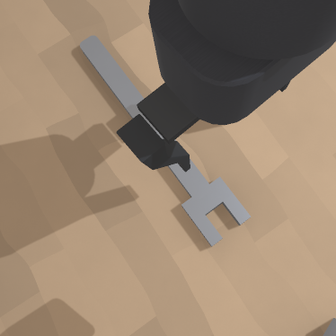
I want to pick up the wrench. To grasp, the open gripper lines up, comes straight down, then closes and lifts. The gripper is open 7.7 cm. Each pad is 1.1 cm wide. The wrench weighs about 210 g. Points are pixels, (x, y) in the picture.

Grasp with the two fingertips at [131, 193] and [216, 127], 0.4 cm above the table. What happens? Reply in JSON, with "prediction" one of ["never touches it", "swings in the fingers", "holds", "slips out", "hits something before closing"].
{"prediction": "holds"}
